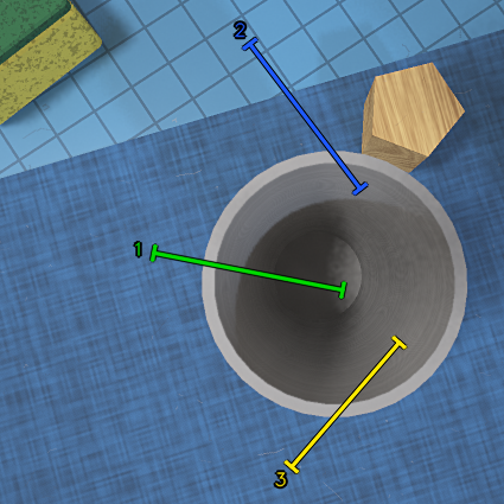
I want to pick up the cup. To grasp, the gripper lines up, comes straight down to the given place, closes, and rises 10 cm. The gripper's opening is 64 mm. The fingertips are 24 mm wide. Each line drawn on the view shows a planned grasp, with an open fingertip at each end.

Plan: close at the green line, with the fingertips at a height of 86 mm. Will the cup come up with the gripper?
Yes.
